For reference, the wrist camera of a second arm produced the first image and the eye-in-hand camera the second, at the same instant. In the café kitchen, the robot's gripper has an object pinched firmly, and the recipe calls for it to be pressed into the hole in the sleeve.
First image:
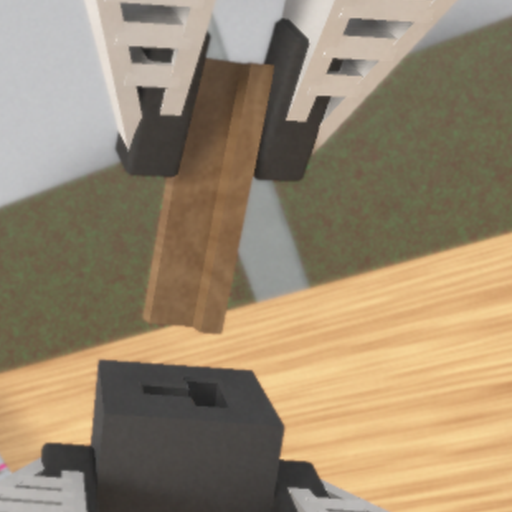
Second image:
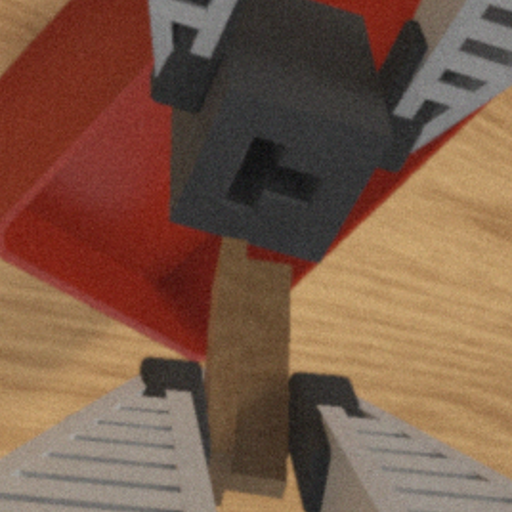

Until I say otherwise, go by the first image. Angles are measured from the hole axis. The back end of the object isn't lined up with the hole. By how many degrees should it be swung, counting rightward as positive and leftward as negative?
-3°
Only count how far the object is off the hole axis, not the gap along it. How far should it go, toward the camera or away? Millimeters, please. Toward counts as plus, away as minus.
+9.8 mm
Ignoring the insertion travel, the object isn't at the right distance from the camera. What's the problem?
It's too far from the camera.
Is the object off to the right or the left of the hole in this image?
The left
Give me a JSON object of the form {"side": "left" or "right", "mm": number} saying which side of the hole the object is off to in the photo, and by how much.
{"side": "left", "mm": 1.9}
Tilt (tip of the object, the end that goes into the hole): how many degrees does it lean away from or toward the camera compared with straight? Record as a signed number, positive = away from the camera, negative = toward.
-3°
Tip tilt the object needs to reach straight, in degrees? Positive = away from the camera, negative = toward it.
+3°
